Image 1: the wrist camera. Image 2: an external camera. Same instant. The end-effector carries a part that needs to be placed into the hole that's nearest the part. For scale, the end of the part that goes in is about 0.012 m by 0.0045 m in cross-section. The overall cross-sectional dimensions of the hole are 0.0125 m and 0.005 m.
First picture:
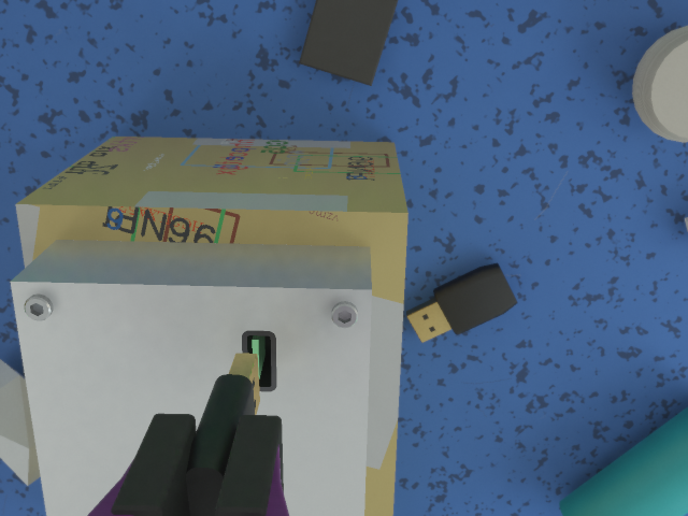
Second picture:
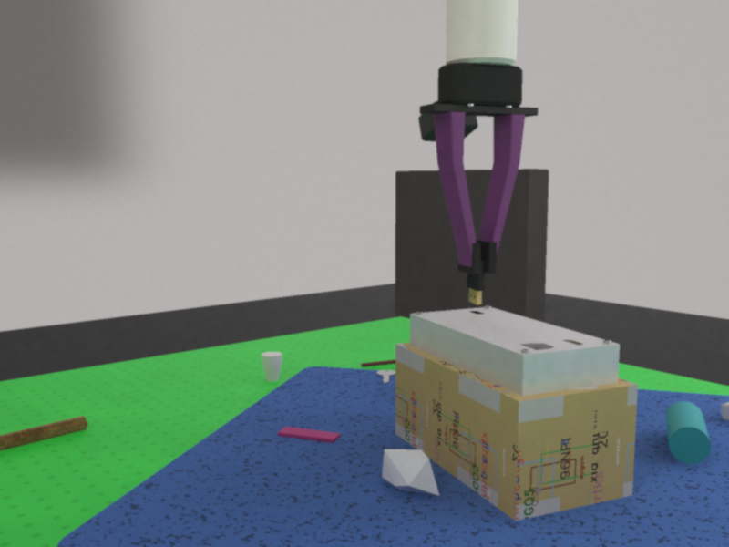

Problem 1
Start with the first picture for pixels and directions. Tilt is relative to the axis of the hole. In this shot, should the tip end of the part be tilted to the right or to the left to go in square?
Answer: It should be tilted to the left.
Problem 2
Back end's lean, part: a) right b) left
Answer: b
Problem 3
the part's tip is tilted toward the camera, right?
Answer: yes
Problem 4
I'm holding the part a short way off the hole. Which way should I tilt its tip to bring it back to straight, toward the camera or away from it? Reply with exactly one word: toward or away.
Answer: away
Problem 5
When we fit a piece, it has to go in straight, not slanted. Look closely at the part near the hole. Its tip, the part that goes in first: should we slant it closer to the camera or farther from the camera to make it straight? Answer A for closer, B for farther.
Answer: B
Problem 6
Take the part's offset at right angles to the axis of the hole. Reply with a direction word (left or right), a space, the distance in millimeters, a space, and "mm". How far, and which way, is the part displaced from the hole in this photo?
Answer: left 1 mm
